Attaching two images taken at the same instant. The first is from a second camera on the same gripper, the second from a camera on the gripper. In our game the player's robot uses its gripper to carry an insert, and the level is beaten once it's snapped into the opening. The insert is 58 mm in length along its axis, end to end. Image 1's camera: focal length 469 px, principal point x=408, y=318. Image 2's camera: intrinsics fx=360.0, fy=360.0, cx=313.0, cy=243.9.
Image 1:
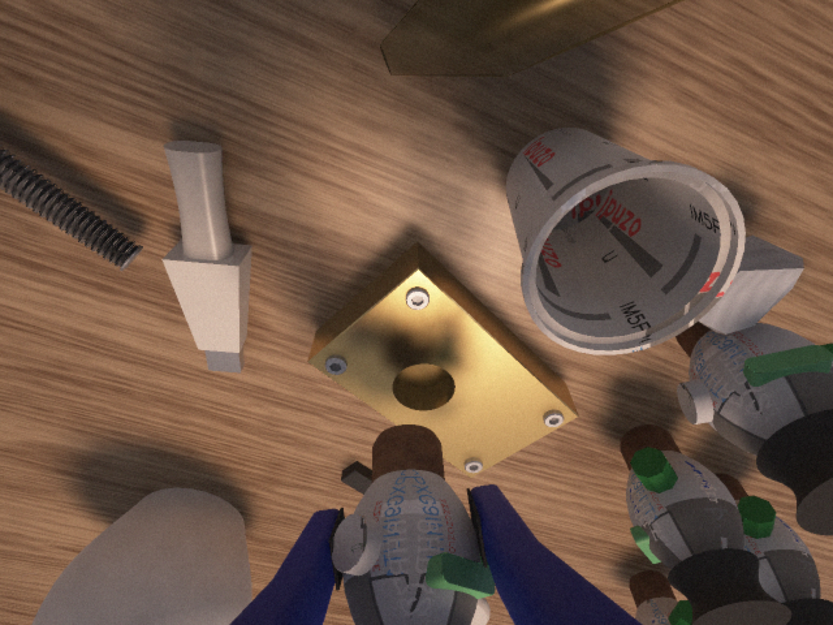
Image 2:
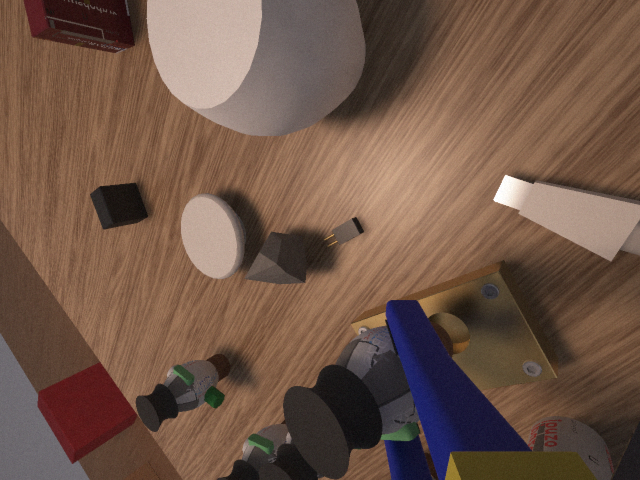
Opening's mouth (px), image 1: x=423, y=388
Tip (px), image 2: x=432, y=341
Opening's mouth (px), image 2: x=446, y=333
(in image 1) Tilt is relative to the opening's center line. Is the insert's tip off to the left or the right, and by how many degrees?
The left, 2°
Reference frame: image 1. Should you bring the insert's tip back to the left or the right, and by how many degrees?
The right, 2°
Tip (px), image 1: x=406, y=440
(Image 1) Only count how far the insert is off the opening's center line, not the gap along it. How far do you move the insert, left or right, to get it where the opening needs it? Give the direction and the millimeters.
4.6 mm right
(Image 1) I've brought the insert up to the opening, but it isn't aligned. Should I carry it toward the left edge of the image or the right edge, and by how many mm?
The right edge, 4.6 mm
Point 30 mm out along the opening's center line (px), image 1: x=426, y=480
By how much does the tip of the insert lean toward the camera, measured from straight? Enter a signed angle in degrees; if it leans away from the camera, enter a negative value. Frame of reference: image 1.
12°
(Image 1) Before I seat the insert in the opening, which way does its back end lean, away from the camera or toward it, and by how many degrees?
Away from the camera, by 12 degrees.
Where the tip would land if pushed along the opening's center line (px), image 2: x=445, y=321
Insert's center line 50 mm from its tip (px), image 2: x=334, y=415
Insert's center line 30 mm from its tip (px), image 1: x=412, y=573
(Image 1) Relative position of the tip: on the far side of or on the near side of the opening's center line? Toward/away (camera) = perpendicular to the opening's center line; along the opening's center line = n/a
Far side
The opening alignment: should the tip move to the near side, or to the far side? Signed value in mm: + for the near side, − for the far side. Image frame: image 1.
+1.6
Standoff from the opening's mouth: 16.9 mm
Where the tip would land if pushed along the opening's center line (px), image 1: x=407, y=392
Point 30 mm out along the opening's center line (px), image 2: x=421, y=373
